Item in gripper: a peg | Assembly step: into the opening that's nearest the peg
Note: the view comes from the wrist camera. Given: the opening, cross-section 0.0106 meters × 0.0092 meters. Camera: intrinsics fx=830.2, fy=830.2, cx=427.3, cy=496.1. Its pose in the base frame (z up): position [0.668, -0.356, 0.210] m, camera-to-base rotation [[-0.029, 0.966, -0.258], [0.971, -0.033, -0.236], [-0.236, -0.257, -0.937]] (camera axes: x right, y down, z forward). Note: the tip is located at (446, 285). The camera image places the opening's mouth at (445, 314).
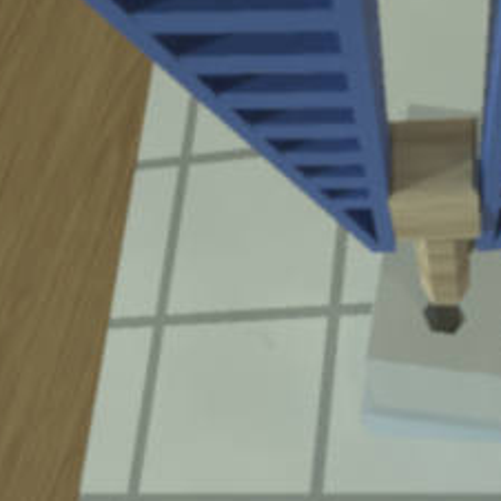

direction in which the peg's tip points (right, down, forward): [0.07, 0.20, 0.98]

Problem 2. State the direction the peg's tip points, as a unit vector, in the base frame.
[-0.06, -0.17, -0.98]

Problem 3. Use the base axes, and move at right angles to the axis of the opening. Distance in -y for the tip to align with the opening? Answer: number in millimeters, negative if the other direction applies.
0.1
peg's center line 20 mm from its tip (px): (441, 237)
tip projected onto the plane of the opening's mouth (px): (445, 314)

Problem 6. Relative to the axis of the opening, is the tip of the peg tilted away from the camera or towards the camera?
away

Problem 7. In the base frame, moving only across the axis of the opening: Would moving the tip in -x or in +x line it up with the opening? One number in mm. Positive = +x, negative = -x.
-0.1

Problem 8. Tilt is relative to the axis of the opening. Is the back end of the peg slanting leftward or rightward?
It slants leftward.

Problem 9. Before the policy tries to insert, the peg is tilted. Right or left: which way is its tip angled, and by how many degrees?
Right, 3 degrees
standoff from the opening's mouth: 14.1 mm

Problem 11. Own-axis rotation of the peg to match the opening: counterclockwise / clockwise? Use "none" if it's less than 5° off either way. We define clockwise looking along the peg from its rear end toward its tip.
clockwise

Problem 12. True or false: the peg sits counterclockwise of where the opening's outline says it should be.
True.

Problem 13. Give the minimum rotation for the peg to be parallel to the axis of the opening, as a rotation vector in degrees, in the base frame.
[-3, -2, 0]
